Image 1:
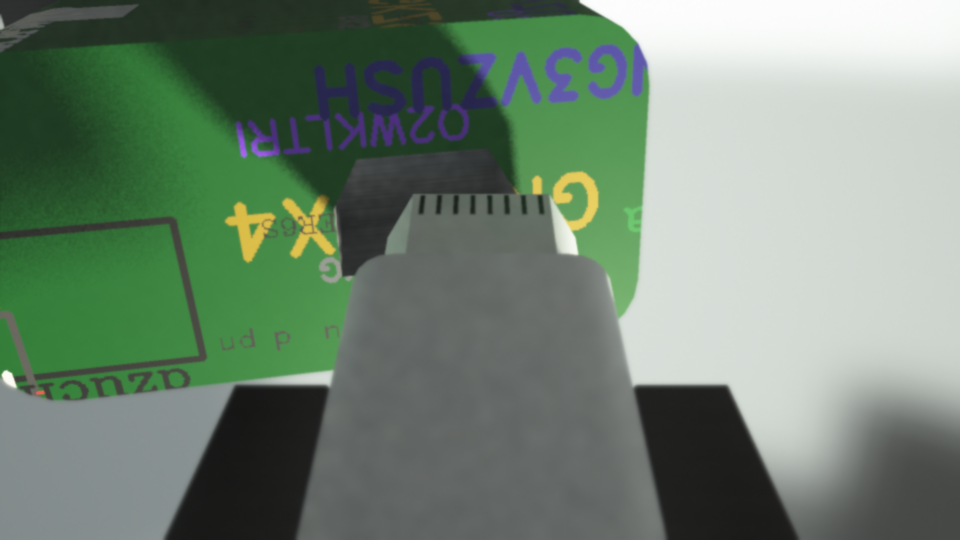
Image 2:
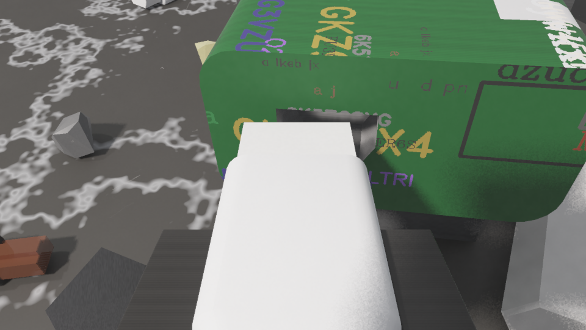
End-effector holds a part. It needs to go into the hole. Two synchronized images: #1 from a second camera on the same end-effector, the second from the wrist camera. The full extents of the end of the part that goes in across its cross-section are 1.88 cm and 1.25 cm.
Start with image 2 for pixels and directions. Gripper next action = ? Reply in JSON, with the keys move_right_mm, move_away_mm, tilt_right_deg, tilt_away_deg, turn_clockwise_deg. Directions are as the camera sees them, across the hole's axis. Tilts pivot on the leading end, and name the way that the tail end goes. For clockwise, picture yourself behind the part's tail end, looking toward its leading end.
{"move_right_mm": 5.0, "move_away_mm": 0.9, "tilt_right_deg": -8, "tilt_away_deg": 10, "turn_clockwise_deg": -1}
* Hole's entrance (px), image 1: (427, 212)
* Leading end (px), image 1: (481, 246)
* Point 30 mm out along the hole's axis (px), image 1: (467, 367)
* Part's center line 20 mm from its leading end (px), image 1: (481, 383)
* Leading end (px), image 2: (296, 151)
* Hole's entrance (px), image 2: (326, 138)
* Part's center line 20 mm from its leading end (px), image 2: (296, 225)
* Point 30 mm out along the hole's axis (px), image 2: (303, 268)
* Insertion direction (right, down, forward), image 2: [0.16, -0.69, 0.71]
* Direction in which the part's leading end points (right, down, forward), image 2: [0.00, -0.58, 0.81]
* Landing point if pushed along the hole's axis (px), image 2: (301, 130)
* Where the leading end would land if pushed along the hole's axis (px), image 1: (472, 222)
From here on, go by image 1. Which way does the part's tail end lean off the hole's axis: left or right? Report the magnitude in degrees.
11 degrees left
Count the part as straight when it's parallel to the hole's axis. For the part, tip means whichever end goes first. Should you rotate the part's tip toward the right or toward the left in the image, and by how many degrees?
Toward the left, 11°
